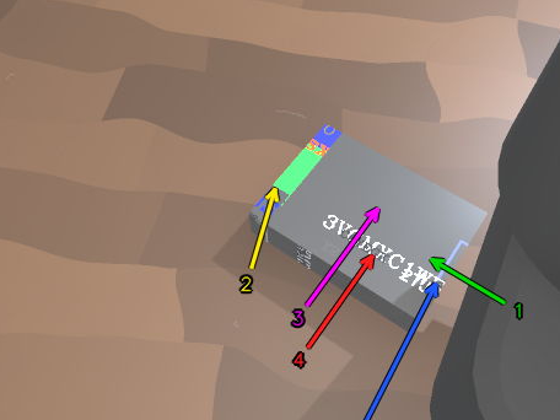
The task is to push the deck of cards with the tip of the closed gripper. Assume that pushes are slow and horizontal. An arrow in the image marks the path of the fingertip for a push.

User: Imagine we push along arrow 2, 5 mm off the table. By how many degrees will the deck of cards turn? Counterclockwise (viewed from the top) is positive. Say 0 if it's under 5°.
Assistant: -30

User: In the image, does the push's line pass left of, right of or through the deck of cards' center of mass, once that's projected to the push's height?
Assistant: Left of it

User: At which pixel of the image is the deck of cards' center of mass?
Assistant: [366, 222]

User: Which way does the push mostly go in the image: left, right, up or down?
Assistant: up
